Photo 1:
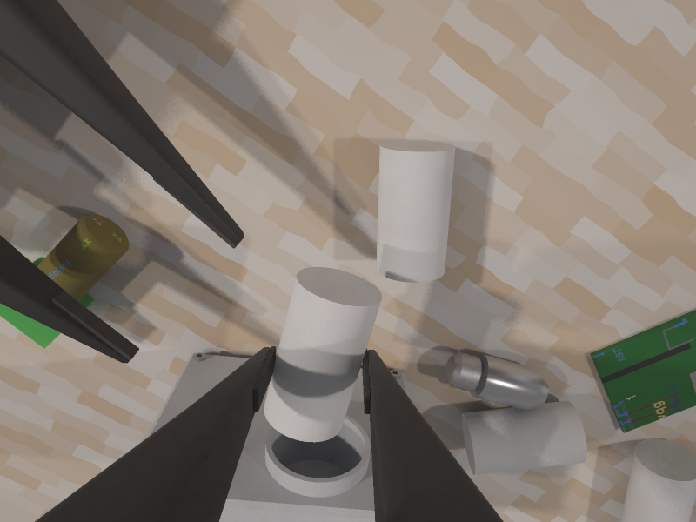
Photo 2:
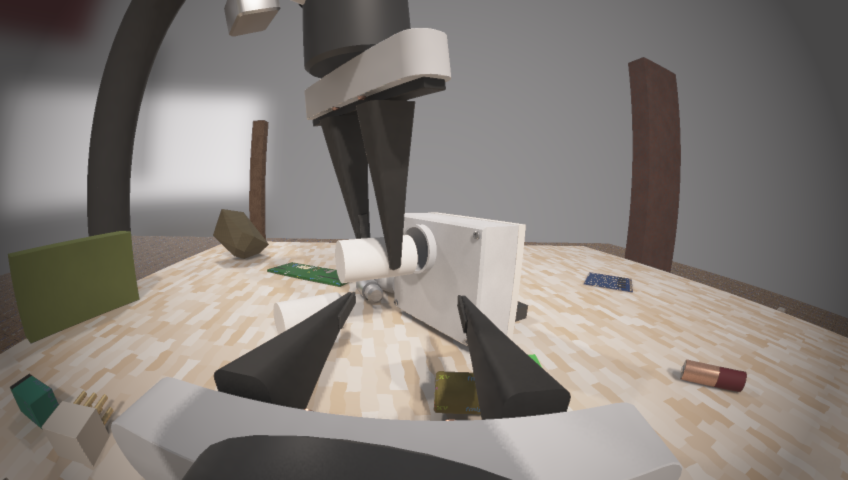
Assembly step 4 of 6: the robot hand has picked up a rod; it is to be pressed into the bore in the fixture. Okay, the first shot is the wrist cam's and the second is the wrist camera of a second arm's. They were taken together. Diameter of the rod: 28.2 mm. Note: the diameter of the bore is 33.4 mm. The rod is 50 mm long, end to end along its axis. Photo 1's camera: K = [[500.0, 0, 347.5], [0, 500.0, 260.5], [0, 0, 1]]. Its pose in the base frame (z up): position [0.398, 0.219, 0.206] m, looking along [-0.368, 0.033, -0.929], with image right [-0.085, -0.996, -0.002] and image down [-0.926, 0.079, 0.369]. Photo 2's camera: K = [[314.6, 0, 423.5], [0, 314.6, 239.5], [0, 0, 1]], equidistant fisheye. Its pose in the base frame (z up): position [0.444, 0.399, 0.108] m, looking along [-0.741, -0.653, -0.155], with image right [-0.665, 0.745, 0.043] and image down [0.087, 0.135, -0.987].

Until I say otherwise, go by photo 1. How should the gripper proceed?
Tilt the rod's rear end 8.8° left and 2.4° closer to the camera, pivoting on its leading end. Move the rod 6.1 mm right and 2.3 mm closer to the camera. Then push it straight in.
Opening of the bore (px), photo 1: (318, 441)
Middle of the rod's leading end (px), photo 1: (303, 413)
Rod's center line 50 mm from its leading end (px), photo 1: (339, 286)
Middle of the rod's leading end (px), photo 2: (408, 254)
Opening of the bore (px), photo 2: (414, 249)
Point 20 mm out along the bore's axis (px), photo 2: (391, 251)
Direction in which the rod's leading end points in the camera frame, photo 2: [0.88, -0.08, 0.47]
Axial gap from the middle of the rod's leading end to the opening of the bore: 9.6 mm
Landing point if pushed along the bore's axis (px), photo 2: (419, 253)
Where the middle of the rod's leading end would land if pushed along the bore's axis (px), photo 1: (301, 435)
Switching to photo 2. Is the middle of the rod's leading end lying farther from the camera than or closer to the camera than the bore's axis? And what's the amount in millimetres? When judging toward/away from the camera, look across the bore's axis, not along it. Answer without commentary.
Closer, 5.5 mm
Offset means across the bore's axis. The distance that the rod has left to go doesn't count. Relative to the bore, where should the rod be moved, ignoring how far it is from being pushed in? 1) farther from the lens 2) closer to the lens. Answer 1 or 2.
1
